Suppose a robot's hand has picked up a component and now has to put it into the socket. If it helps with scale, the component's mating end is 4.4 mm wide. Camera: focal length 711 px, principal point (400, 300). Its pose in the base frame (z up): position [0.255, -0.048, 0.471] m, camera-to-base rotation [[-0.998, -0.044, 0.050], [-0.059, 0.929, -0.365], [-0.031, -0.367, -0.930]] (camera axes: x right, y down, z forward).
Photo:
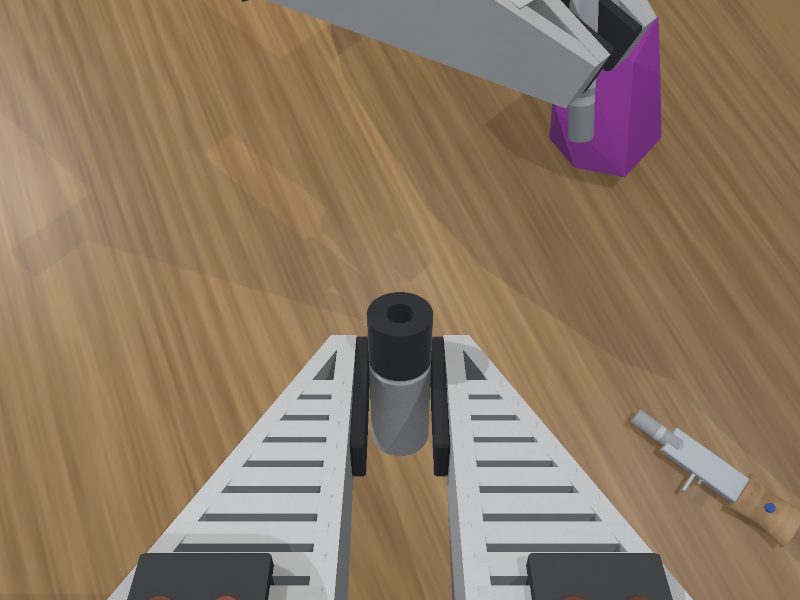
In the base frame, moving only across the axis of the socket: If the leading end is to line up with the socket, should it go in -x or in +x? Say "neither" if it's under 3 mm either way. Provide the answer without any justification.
+x
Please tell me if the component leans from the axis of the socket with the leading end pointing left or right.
right
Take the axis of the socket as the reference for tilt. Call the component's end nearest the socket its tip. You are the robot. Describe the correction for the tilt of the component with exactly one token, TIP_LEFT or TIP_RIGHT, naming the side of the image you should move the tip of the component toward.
TIP_LEFT
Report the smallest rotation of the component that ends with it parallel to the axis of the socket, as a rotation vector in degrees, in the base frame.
[-5, -7, -4]
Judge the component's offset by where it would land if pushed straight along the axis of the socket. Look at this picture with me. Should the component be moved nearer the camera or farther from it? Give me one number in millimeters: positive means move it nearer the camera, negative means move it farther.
+26 mm
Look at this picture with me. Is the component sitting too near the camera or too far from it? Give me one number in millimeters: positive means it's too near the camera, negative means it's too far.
-26 mm
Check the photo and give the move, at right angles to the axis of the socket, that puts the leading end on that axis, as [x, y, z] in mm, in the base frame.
[30.7, 20.9, 11.0]
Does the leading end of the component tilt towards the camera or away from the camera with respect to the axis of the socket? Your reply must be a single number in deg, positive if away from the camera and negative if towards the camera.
-3.9
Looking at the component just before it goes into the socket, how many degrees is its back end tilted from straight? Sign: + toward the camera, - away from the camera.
-3.9°
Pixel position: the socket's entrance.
(400, 313)
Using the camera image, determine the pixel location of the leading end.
(580, 137)
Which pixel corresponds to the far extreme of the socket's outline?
(402, 304)
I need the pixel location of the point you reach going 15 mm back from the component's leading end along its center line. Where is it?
(582, 53)
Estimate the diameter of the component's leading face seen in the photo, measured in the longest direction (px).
26
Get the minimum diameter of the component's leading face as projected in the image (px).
10
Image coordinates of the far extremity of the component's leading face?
(580, 132)
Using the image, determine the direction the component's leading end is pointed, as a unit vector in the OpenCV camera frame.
[0.13, 0.81, 0.58]
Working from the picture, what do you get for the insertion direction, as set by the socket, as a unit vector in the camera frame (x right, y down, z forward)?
[0.00, 0.76, 0.65]
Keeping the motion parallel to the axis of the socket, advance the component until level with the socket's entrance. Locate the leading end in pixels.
(561, 241)
